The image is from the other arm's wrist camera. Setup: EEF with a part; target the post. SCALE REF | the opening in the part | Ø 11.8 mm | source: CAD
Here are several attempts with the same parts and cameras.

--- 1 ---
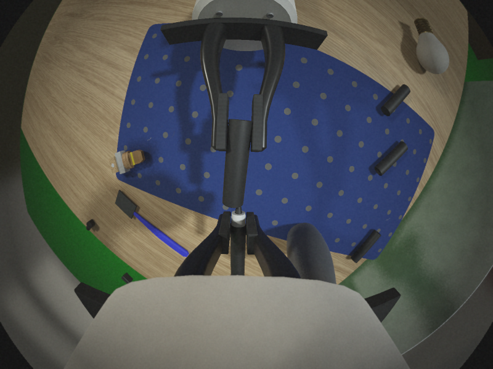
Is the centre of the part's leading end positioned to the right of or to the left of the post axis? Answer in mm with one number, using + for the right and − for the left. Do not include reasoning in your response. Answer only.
-4
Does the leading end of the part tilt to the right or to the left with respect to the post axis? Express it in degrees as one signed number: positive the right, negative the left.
-4
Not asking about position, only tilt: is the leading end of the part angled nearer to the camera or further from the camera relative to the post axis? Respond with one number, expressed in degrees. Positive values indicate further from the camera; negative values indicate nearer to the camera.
9

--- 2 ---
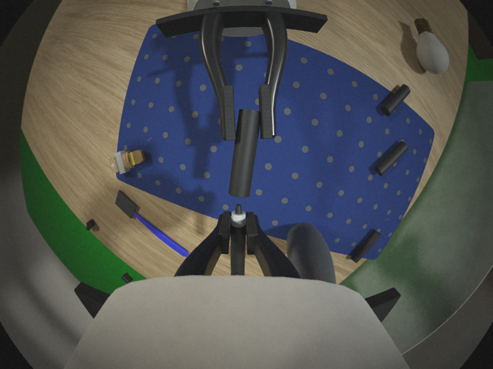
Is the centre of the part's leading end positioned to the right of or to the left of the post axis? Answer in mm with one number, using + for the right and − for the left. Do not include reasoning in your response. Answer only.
0
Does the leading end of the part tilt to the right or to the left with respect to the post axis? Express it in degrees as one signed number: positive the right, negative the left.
-6
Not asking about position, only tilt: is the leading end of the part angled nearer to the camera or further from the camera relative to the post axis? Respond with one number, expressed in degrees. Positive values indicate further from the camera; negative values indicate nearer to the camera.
0

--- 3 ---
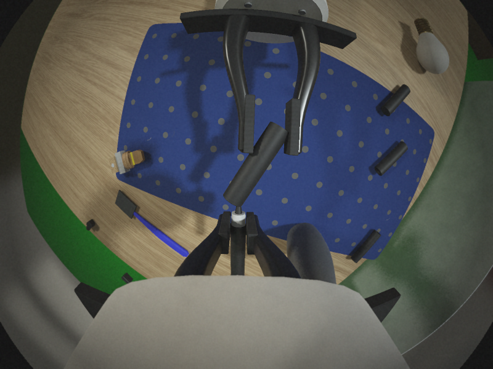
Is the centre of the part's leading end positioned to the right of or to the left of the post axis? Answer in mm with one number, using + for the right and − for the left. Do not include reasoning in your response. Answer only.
-4
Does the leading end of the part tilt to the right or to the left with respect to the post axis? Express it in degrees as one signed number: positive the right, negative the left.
-31
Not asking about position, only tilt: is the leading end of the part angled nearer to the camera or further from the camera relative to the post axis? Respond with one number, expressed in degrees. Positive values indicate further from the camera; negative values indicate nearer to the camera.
2
